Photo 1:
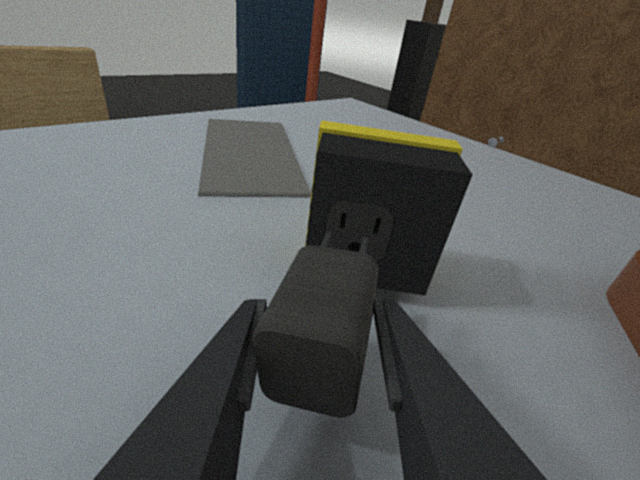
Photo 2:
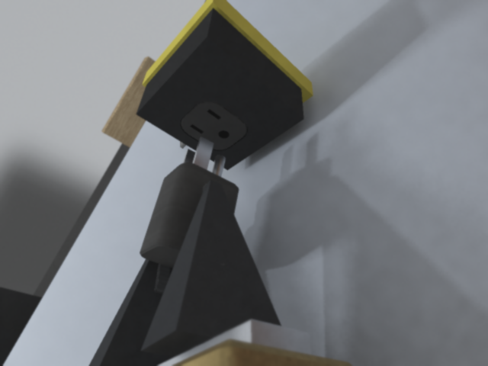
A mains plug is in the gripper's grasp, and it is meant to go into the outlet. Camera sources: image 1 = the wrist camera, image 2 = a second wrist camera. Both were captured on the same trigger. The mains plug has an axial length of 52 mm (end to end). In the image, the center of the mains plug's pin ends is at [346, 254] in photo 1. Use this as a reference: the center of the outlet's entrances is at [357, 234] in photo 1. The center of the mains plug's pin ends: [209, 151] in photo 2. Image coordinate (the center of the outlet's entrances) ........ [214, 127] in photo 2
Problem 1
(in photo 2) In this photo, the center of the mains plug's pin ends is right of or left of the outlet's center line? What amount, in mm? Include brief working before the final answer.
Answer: Tip at [209, 151], outlet at [214, 127]
Gap along the axis ≈ 11.0 mm
Pushed straight in, it lands at [212, 134]
Its miss has a component of 0.8 px left
Scale that way ≈ 2.16 px/mm
Offset = 0.8 / 2.16 = 0.4 mm
Final answer: 0.4 mm left
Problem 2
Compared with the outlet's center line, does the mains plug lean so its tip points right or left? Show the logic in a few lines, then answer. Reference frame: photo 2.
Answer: Tip at [209, 151]
30 mm back along its center line: [194, 210]
If it were straight, that would be at [201, 206]
The difference has a component of 6.7 px left
At about 2.49 px/mm, that's 6.7 / 2.49 = 2.7 mm
Its back end leans asin(2.7 / 30) = 5° that way, so its tip points right
Final answer: Right
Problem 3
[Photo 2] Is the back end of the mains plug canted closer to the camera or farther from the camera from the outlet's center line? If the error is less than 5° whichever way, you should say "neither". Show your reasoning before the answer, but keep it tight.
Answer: If it were straight, the mains plug would be seen about 48° from end-on
It's seen about 56° from end-on
Its back end leans 56 - 48 = 8° farther from the camera, so its tip points closer to the camera
Final answer: Farther
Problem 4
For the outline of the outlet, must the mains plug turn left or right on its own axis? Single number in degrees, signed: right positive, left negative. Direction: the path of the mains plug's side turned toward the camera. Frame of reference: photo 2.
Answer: 7
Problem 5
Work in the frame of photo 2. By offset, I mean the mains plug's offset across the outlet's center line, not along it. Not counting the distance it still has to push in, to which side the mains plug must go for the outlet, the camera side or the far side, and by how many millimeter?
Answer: To the camera side, 4.1 mm.
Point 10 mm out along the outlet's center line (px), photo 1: [357, 250]
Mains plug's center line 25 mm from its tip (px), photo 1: [330, 300]
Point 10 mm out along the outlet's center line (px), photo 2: [211, 143]
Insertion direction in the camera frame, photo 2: [0.04, -0.80, 0.60]
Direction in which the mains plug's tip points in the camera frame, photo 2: [0.15, -0.86, 0.50]
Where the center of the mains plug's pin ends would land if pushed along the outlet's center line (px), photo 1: [347, 237]
